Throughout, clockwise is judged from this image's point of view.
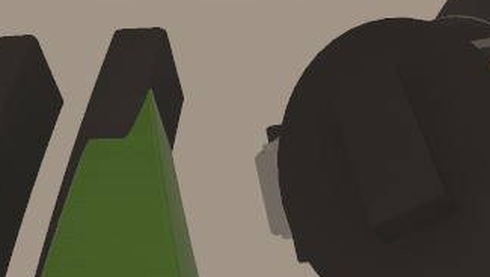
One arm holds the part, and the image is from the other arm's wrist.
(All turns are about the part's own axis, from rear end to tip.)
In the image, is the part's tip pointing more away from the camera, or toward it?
Toward
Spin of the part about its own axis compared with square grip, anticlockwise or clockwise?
Anticlockwise
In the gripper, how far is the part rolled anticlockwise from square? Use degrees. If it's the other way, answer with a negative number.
15
